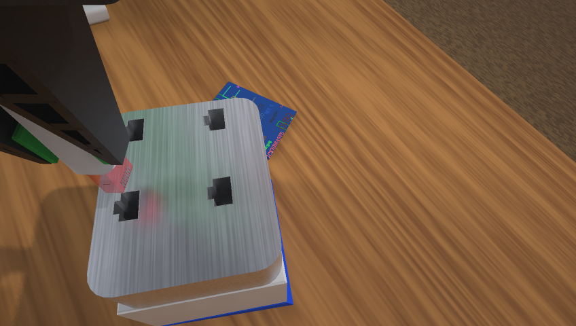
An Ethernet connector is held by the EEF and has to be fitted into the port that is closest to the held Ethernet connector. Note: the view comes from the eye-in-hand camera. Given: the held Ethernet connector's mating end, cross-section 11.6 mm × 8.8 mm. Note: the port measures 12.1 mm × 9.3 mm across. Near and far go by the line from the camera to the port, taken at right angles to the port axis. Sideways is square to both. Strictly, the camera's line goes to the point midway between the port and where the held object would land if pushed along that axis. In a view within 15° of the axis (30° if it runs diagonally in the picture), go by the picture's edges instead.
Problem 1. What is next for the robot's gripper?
Swing the Ethernet connector's rear end 2 deg towards the camera, pivoting on its leading end. Turn it 12 deg counterclockwise, as seen from its rear end. Shift the Ethernet connector 3.9 mm left and 5.3 mm towards the camera. Then slide it straight in.
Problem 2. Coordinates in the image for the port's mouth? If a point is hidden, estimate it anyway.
(129, 205)
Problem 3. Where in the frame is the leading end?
(119, 179)
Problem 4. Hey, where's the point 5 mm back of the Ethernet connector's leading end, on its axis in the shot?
(113, 172)
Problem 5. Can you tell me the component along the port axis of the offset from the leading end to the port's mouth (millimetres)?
9.4 mm
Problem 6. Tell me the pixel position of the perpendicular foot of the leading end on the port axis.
(118, 195)
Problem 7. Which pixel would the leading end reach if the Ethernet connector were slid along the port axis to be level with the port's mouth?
(130, 190)
